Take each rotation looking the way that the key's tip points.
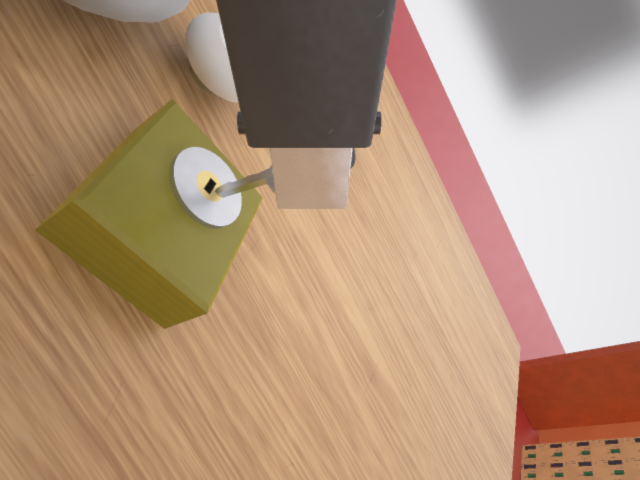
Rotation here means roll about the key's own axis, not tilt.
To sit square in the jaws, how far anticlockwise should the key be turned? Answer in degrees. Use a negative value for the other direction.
13.7

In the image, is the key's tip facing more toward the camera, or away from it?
away
